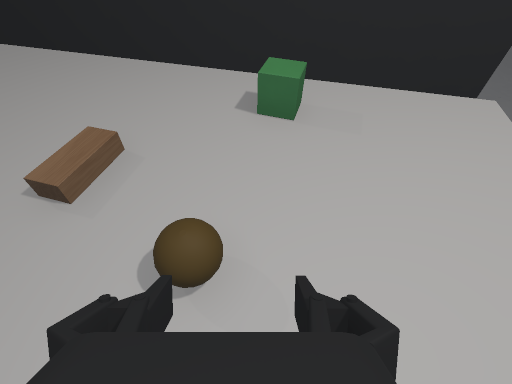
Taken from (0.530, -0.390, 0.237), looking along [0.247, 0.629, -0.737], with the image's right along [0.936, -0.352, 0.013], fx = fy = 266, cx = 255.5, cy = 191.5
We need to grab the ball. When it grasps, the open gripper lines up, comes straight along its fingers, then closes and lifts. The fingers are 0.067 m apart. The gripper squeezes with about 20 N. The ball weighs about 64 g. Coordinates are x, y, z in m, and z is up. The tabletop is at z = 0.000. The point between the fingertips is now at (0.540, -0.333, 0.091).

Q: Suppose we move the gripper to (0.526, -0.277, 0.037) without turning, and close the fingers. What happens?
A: A finger hits the ball on the way in.

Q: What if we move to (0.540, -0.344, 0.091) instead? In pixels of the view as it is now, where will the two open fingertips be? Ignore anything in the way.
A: (175, 316) and (304, 316)

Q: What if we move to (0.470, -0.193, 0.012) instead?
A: (99, 221) and (164, 221)

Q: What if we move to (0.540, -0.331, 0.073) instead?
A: (178, 303) and (289, 303)

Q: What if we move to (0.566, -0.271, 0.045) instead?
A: (203, 237) and (282, 237)
